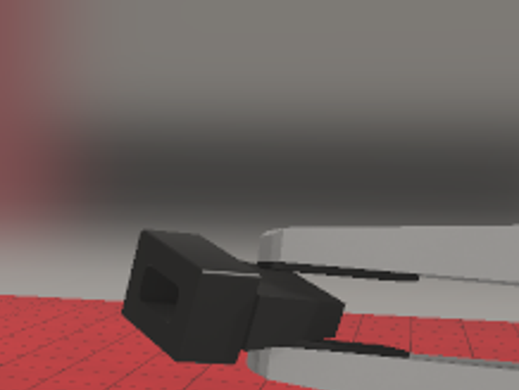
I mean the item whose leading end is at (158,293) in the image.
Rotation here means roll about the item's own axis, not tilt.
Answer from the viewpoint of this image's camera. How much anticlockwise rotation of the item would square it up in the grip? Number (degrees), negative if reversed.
17
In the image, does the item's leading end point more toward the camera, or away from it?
Toward
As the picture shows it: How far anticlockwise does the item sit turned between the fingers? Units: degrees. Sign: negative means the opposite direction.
-17
